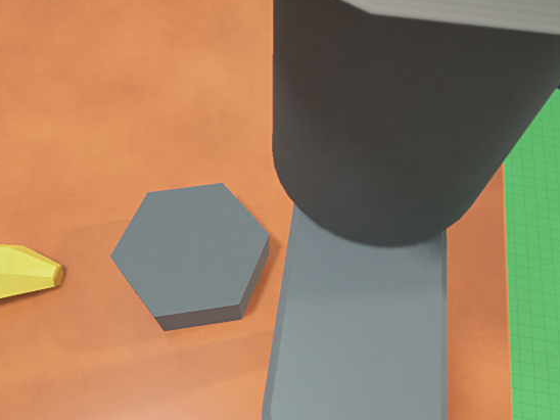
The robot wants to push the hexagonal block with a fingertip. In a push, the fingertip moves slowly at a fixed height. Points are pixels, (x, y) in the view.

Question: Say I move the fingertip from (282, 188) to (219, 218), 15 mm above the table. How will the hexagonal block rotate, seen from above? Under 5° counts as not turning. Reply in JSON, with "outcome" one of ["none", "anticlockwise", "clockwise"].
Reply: {"outcome": "anticlockwise"}
